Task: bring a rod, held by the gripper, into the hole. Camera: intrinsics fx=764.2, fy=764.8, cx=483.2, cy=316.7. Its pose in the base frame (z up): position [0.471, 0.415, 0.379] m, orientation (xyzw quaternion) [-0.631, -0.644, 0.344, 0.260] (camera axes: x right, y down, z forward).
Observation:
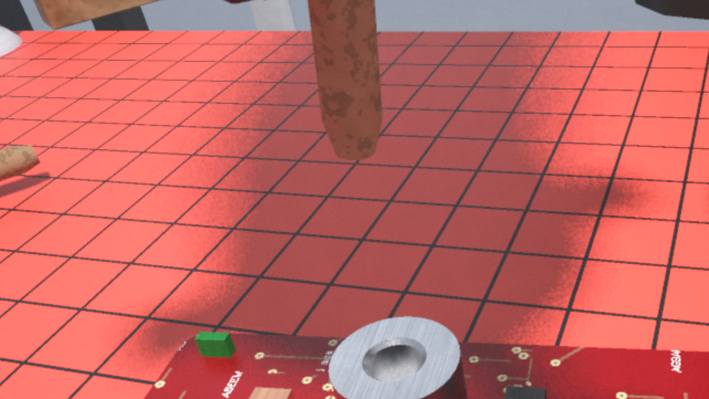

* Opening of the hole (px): [394, 358]

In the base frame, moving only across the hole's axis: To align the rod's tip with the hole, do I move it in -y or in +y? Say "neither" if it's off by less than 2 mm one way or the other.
neither

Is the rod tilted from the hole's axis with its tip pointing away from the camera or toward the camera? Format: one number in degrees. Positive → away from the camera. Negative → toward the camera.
-1
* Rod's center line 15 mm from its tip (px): [345, 41]
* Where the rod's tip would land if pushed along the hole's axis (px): [402, 360]
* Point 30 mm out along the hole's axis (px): [358, 207]
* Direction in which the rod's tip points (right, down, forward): [-0.01, 0.80, 0.59]

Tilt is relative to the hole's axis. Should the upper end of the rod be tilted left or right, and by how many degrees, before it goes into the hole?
Left, 7 degrees

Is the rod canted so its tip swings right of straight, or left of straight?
Left

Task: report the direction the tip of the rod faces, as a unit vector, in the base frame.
[0.05, -0.11, -0.99]
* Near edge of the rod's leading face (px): [357, 160]
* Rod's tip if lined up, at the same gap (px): [345, 151]
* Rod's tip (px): [355, 152]

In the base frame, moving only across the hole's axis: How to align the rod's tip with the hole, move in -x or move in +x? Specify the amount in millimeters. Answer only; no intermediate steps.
-x, 0.5 mm
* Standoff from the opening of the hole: 39.1 mm

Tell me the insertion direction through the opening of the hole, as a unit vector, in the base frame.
[0.00, 0.00, -1.00]
